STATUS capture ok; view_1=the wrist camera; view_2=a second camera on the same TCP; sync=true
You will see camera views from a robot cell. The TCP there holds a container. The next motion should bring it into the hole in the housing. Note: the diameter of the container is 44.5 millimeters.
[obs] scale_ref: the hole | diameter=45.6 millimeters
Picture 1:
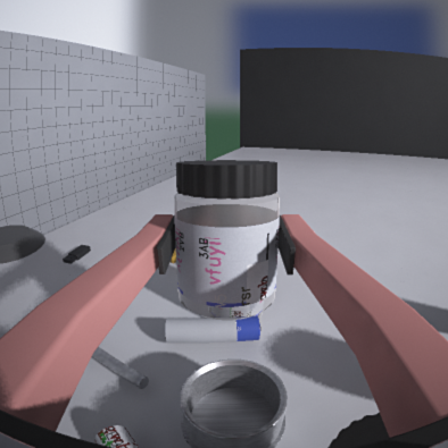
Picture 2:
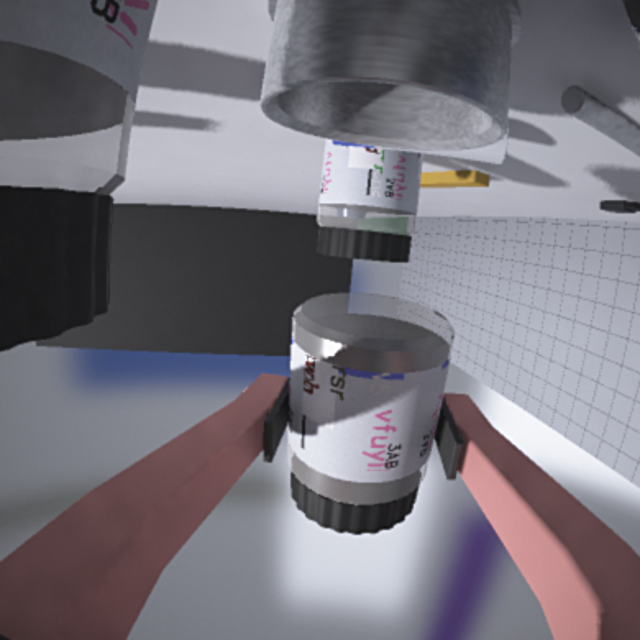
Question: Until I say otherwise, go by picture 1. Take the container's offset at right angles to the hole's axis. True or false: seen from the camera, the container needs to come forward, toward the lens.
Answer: True

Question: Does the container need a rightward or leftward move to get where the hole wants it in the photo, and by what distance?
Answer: Rightward, 4 mm

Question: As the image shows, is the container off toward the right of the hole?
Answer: No

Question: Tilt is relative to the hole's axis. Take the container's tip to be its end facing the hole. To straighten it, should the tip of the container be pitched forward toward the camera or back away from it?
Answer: The tip should be pitched back away from the camera.

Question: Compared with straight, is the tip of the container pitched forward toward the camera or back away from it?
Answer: The tip is pitched forward toward the camera.

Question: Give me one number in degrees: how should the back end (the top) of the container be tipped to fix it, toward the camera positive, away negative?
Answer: +7°
